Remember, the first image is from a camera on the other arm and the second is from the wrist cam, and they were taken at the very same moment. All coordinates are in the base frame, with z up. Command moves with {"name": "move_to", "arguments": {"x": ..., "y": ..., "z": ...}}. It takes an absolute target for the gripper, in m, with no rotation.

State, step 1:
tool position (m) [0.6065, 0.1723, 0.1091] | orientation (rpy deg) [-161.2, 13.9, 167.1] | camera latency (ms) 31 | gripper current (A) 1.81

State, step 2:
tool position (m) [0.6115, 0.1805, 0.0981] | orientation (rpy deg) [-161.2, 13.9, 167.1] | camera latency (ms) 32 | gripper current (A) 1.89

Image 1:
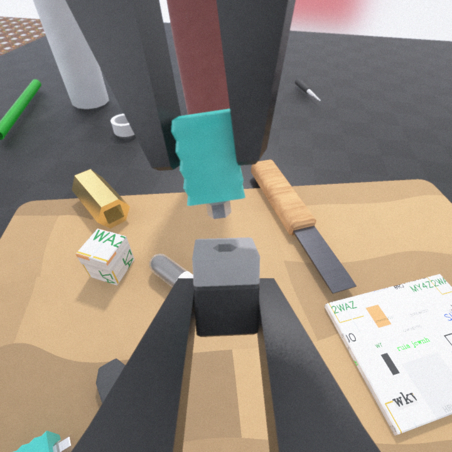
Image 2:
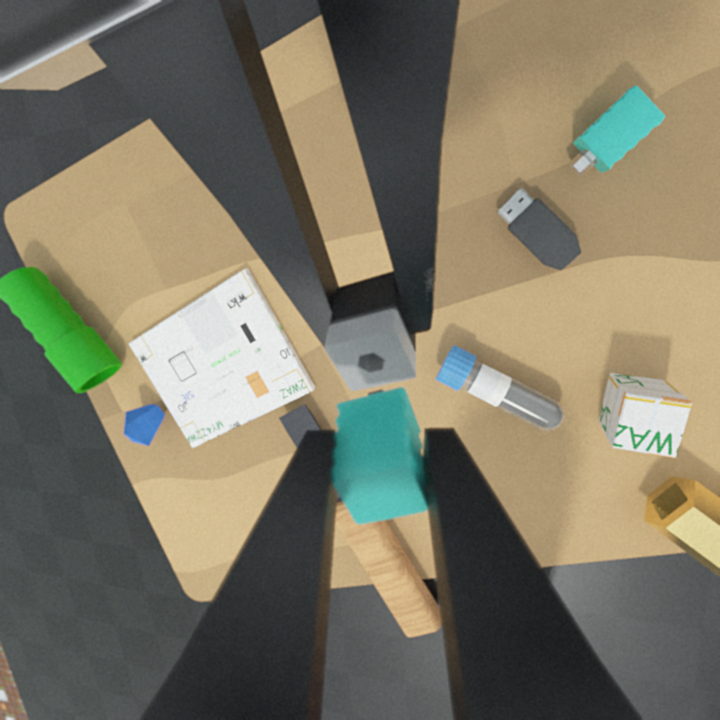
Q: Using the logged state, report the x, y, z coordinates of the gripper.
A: [0.6115, 0.1805, 0.0981]
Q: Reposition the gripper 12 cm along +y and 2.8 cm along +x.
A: {"name": "move_to", "arguments": {"x": 0.6395, "y": 0.3005, "z": 0.0981}}
